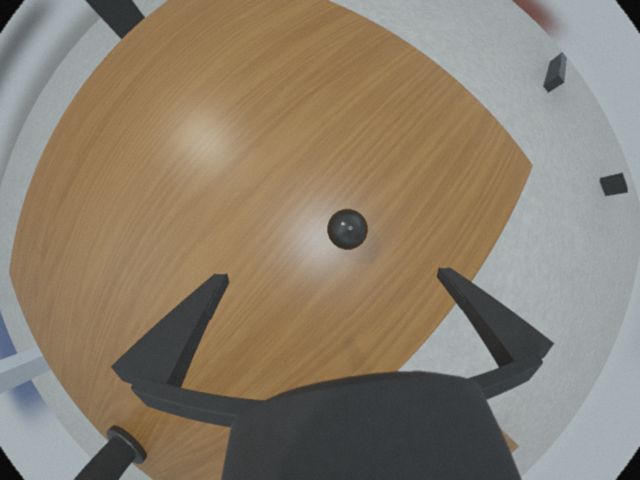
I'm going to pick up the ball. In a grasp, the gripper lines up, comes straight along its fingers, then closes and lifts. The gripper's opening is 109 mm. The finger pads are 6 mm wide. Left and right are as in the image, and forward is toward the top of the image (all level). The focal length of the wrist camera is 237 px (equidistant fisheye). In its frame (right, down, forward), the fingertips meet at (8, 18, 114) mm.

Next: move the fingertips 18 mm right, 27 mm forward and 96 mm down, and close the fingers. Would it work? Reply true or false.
true

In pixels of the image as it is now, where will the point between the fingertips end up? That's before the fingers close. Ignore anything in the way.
(347, 231)
